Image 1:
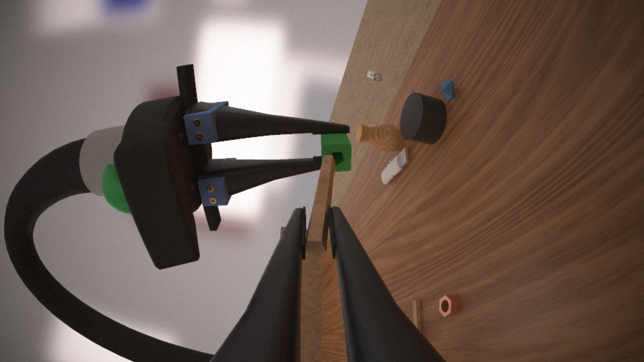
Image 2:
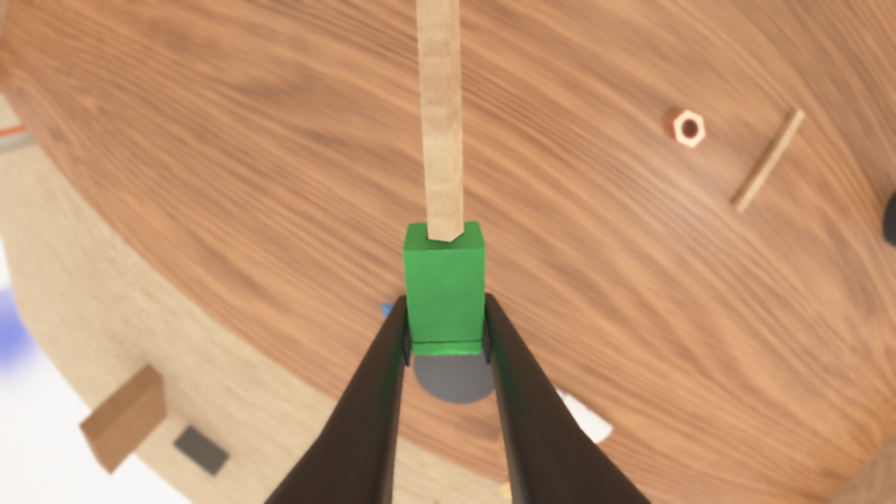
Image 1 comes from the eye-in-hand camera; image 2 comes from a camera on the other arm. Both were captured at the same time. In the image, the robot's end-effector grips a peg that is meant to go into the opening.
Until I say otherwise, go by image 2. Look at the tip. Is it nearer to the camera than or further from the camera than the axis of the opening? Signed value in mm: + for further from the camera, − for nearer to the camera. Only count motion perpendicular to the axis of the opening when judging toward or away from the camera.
-4.8
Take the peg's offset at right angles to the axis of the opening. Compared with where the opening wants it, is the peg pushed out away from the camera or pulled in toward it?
Pulled in
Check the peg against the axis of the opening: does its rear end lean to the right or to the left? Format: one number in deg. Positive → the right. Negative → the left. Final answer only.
-1
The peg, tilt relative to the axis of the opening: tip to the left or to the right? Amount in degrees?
1° right
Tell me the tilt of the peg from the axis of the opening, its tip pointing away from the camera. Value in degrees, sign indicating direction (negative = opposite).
7
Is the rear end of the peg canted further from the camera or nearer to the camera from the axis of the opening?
Nearer
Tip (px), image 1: [328, 160]
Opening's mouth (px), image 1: [337, 158]
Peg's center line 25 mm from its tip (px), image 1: [325, 181]
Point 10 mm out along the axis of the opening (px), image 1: [338, 165]
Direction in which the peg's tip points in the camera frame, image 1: [0.08, -0.44, 0.89]
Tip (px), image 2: [444, 232]
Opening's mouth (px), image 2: [443, 234]
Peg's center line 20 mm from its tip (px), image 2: [440, 130]
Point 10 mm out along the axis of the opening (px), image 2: [442, 187]
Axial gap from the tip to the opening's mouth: 2.3 mm
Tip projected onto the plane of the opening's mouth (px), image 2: [444, 243]
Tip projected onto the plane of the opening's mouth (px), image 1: [328, 158]
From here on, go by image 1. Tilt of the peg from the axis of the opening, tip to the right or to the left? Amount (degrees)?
7° right
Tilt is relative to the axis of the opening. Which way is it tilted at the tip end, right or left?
right
